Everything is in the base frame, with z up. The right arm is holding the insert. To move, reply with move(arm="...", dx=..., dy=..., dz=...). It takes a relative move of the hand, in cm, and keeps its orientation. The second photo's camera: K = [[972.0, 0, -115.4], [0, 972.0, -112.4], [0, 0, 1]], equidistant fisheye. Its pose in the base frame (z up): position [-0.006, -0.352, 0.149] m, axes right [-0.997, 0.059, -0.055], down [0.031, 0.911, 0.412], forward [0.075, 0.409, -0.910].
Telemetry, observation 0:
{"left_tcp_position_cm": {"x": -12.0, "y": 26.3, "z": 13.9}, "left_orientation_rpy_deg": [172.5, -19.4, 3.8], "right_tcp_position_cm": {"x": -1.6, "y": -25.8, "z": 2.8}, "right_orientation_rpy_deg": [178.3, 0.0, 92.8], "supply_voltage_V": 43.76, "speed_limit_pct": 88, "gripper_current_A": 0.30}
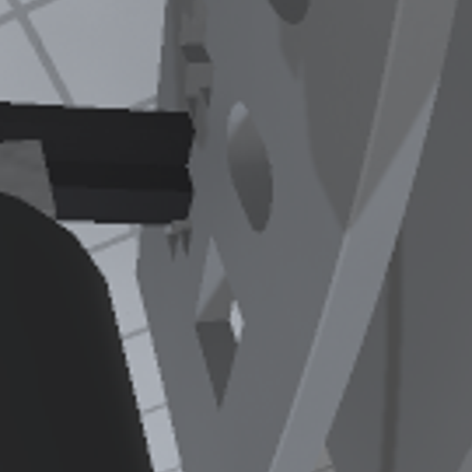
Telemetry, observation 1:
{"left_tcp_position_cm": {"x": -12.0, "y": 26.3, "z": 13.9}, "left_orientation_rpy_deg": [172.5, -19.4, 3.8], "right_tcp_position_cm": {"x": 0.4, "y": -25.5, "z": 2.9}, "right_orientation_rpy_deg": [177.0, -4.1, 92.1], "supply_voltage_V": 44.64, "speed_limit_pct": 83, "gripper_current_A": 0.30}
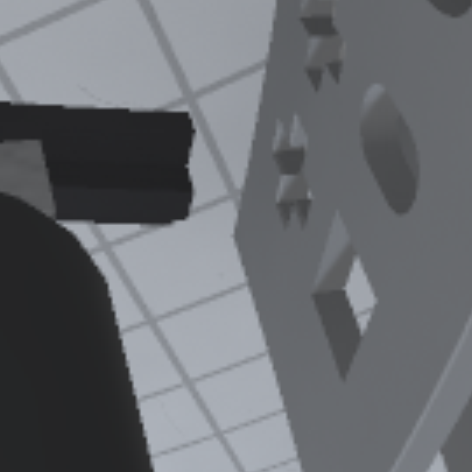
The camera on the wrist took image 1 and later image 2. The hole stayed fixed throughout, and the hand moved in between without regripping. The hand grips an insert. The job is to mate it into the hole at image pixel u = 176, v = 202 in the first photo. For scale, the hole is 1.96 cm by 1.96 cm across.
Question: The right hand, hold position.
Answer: move(arm="right", dx=0.0, dy=0.0, dz=0.0)

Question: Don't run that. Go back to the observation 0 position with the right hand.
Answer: move(arm="right", dx=-2.0, dy=-0.3, dz=-0.1)
